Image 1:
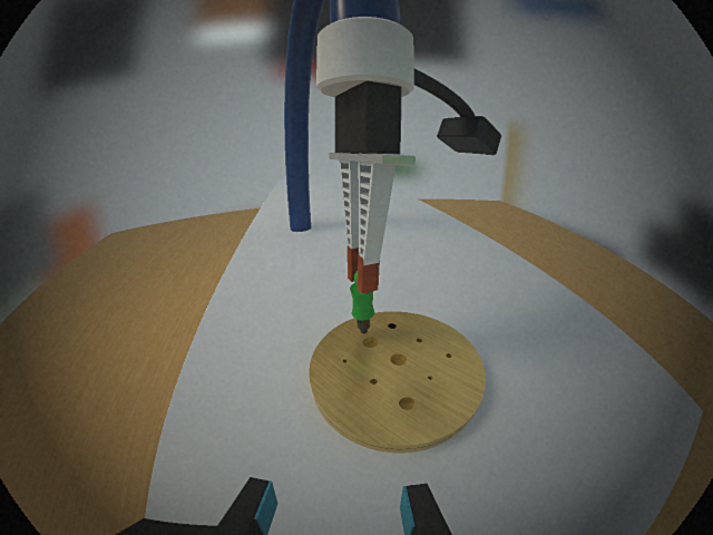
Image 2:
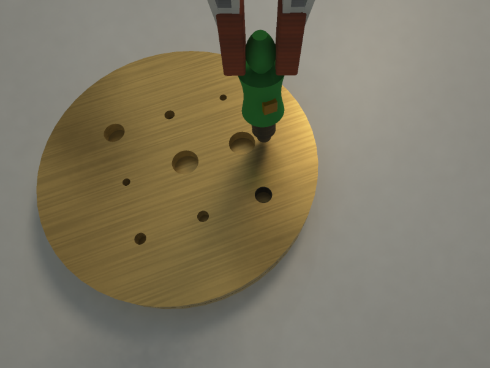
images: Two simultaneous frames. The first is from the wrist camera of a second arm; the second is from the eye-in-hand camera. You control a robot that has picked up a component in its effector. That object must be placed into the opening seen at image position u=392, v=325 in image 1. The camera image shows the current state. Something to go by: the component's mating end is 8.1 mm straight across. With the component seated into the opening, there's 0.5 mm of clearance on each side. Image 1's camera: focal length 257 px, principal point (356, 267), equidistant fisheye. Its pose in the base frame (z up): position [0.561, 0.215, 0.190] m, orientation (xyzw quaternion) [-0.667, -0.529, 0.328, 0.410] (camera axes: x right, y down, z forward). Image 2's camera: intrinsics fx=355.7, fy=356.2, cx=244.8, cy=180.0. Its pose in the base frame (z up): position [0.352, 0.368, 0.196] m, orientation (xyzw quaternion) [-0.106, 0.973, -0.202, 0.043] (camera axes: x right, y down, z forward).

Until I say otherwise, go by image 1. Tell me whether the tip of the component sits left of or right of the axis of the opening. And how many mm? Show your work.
Bottom at (364, 331), opening at (392, 325)
Gap along the axis ≈ 4.8 mm
Pushed straight in, it lands at (363, 334)
Its miss has a component of 27.6 px left
Scale that way ≈ 0.96 px/mm
Offset = 27.6 / 0.96 = 28.8 mm
=> 28.8 mm left

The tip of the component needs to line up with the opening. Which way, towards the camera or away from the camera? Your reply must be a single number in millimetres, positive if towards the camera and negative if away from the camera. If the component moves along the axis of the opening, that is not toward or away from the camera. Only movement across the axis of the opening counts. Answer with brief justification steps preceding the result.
Image 1: bottom at (364, 331), opening at (392, 325)
Image 2: bottom at (264, 137), opening at (263, 194)
Let g be the gap along the axis, d the offset away from image 1's camera, and s the offset to the right in image 1
s ≈ -28.7 mm
In image 1 it looks -8.2 mm out along the axis: 0.77 g + 0.63 d + 0.04 s = -8.2
In image 2 it looks -0.2 mm across the axis (right is positive): 0.87 d - 0.5 s = -0.2
Solving: g = 4.5 mm, d = -16.7 mm
=> -16.7

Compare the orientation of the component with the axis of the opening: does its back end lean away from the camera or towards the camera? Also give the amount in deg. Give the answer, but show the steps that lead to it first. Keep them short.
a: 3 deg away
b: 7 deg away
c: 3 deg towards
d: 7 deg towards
If it were straight, the component would be seen about 49° from end-on
It's seen about 46° from end-on
Its back end leans 49 - 46 = 3° towards the camera, so its bottom points away from the camera
=> c

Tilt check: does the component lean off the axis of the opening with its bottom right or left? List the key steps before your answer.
Bottom at (364, 331)
30 mm back along its center line: (362, 308)
If it were straight, that would be at (364, 307)
The difference has a component of 1.3 px left
At about 1.07 px/mm, that's 1.3 / 1.07 = 1.2 mm
Its back end leans asin(1.2 / 30) = 2° that way, so its bottom points right
=> right
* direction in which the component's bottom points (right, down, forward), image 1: [0.05, 0.87, 0.50]
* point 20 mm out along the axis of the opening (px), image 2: (263, 179)
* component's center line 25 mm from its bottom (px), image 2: (262, 109)
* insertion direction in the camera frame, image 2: [0.04, 0.40, 0.91]
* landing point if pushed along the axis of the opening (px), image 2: (264, 141)

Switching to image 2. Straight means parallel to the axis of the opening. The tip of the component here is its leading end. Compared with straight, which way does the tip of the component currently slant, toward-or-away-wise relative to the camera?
Toward the camera

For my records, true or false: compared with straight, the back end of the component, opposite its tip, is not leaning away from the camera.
False
